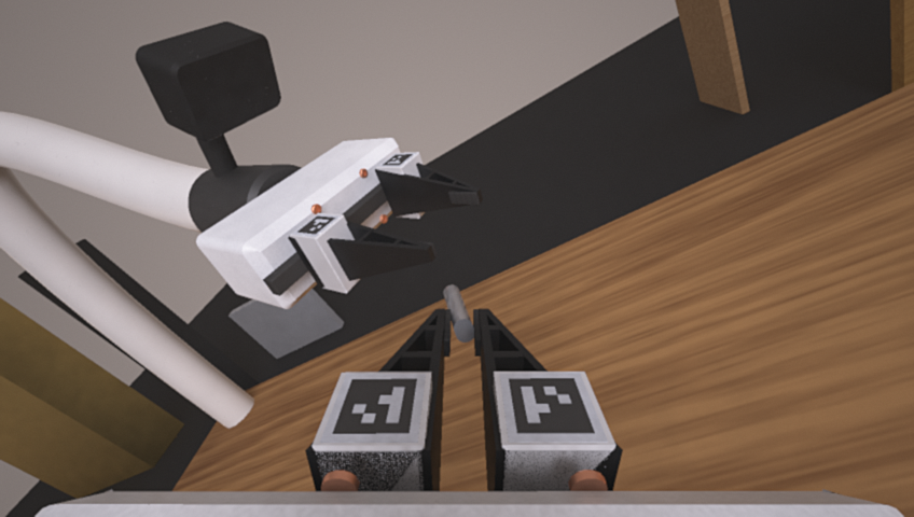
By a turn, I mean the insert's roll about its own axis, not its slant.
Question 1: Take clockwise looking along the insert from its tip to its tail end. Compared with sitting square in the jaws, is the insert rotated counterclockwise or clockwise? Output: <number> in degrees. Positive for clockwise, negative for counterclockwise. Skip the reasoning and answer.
18

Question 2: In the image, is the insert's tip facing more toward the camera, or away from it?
Away
